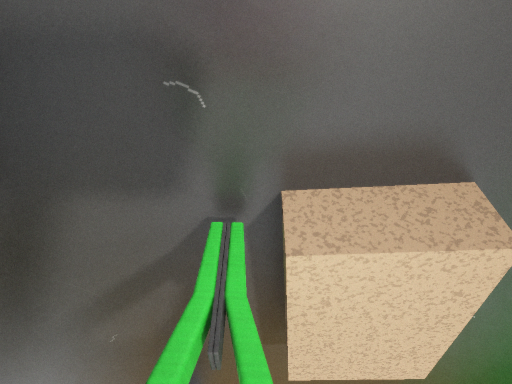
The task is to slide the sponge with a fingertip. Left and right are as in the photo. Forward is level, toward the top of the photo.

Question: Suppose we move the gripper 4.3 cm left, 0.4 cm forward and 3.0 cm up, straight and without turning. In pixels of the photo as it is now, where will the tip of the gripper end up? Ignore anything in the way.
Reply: [57, 304]

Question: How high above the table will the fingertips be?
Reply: 3.6 cm

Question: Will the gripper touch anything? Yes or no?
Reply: No

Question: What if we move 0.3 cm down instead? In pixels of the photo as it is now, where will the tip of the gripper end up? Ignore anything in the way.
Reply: [228, 225]

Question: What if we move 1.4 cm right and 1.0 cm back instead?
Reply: [268, 250]
